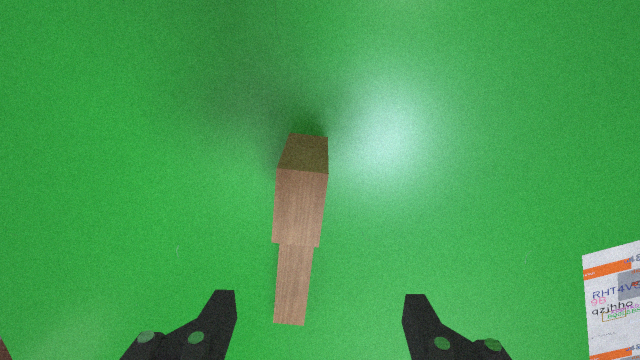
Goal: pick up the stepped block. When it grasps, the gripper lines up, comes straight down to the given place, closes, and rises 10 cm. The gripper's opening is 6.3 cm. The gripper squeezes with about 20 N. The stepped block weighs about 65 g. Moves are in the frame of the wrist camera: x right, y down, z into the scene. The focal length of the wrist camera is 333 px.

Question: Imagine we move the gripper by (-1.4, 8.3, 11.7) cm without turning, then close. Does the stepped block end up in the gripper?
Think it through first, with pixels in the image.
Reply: Open fingertips: (256, 357) and (343, 359)
Their height above the table: 4.9 cm
Way in: clear.
Between the pads: nothing. They close 3.9 cm short of it.
Answer: No
